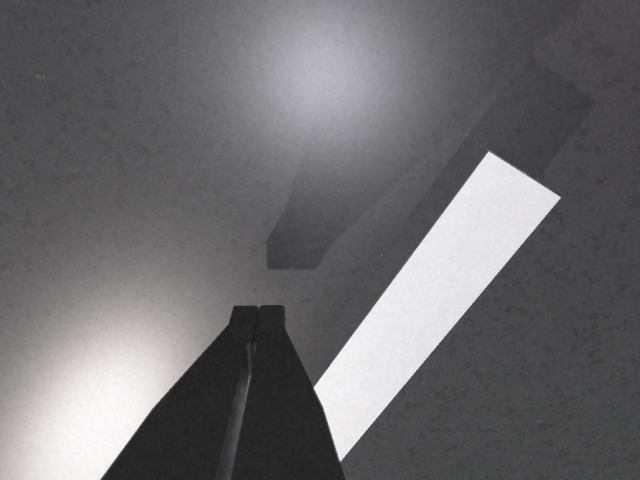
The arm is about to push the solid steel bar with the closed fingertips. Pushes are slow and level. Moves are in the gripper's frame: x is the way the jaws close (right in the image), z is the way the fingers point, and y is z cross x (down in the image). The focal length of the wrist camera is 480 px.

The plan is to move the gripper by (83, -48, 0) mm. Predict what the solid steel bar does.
It slides, and turns clockwise by about 15° (seen from above).

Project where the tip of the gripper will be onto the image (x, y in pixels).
(520, 189)

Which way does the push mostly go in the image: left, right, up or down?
right

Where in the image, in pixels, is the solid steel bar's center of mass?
(385, 330)

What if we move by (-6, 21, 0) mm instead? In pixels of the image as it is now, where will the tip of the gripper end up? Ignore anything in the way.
(247, 367)

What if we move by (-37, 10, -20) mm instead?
(137, 382)
